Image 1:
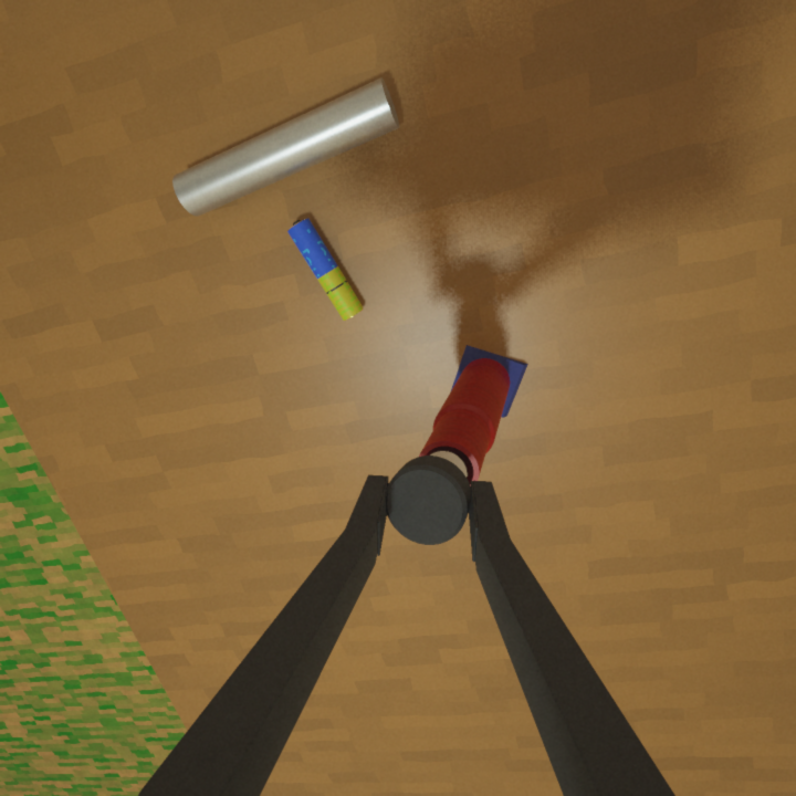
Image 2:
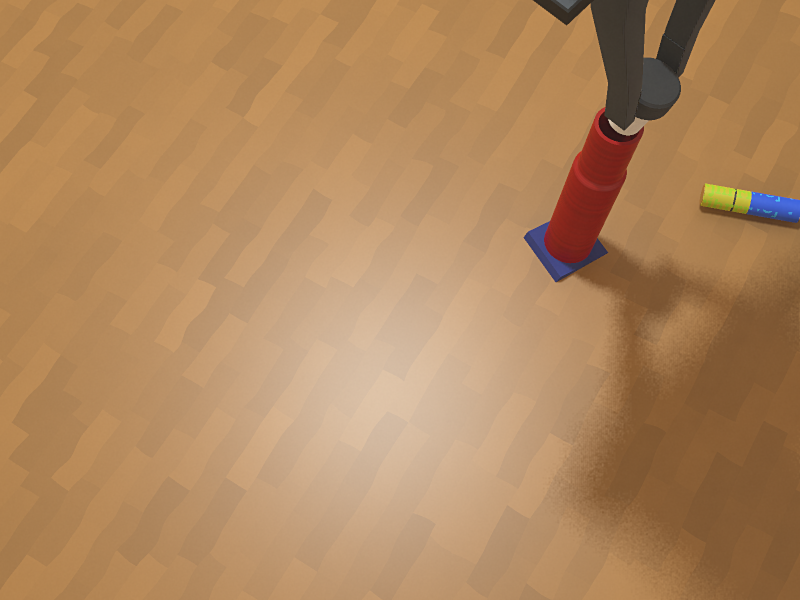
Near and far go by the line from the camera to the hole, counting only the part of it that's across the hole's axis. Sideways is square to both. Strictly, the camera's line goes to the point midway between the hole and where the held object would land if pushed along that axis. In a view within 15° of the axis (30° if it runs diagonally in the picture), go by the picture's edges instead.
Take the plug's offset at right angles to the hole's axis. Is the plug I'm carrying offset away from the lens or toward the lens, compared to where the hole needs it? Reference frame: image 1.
It's offset toward the lens.
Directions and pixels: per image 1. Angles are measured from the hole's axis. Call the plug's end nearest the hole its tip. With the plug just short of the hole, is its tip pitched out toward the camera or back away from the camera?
Back away from the camera
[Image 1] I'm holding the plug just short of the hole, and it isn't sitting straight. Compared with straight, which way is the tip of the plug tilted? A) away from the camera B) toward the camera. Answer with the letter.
A
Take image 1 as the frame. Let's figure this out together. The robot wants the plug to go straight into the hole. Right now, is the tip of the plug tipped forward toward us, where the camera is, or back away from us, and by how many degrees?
Back away from us, 8.8 degrees.
